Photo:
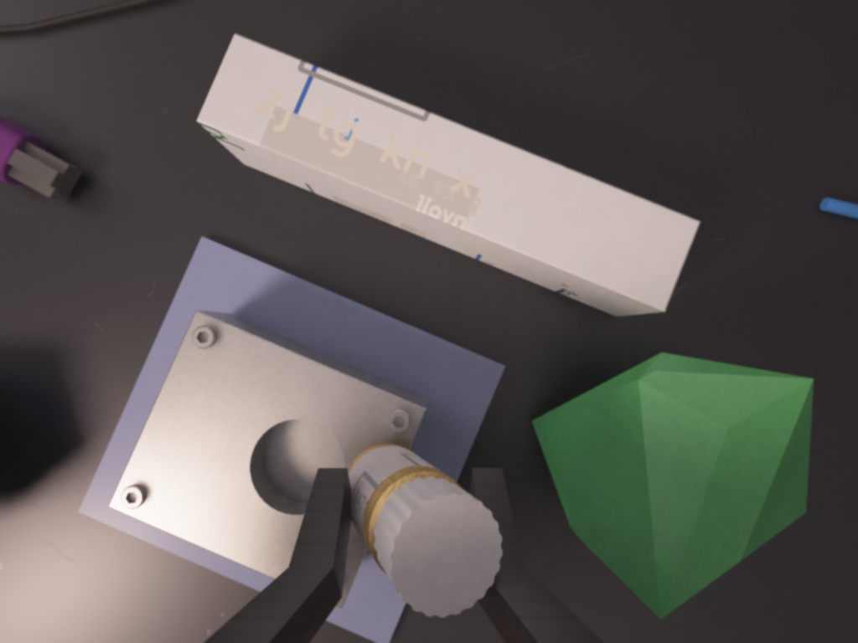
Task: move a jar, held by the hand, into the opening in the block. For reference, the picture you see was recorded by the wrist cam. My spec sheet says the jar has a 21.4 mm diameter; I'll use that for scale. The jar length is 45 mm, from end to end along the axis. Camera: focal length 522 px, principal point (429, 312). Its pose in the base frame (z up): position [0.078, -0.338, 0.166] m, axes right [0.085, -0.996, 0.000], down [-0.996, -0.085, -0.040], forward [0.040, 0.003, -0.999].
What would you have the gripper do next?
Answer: Tilt the jar's rear end 19° to the left, pivoting on its leading end. Shift the jar 22.8 mm to the left and 3.4 mm toward the top of the picture. Then guide it straight in.
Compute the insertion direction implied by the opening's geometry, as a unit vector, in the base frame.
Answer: [0.00, 0.00, -1.00]
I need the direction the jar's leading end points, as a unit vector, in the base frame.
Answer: [-0.04, 0.33, -0.94]
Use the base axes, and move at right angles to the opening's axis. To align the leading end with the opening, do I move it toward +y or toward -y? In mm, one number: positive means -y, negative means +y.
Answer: -23.0
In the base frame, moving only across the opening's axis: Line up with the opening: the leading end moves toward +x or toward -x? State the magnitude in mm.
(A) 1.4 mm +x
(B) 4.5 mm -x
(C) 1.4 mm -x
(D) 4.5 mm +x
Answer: A
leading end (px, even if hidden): (382, 485)
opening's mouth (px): (297, 466)
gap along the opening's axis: 5.1 mm
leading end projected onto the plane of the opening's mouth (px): (384, 479)
